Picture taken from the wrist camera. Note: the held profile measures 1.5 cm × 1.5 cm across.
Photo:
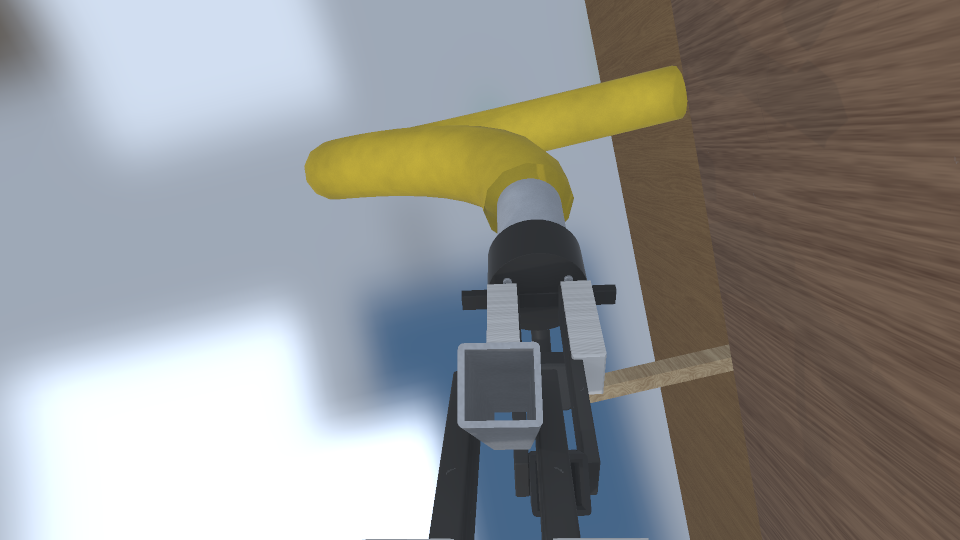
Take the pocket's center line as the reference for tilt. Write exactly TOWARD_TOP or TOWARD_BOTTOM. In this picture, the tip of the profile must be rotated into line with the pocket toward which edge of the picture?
TOWARD_TOP

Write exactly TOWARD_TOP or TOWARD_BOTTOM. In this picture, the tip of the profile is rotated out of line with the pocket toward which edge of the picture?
TOWARD_BOTTOM

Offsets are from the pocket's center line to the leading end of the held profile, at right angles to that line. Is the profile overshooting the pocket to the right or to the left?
left

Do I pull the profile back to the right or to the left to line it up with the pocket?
right

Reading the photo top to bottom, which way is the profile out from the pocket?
Toward the top
